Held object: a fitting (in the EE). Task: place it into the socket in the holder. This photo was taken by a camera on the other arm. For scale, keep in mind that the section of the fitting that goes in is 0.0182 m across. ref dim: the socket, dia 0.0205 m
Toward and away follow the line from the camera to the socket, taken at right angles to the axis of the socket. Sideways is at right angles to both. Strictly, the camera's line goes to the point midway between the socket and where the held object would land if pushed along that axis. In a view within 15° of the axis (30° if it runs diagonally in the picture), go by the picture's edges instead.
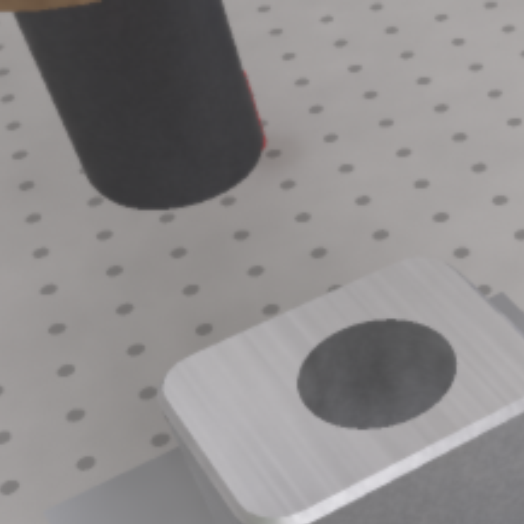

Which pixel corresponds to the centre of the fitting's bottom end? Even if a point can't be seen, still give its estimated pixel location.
[178, 160]
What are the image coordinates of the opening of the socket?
[377, 372]
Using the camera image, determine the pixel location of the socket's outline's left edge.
[298, 393]
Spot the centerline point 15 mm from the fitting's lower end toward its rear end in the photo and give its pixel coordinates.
[124, 17]
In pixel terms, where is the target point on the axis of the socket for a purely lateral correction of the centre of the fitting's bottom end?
[313, 133]
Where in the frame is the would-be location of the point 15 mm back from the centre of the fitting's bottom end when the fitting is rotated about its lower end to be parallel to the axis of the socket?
[124, 18]
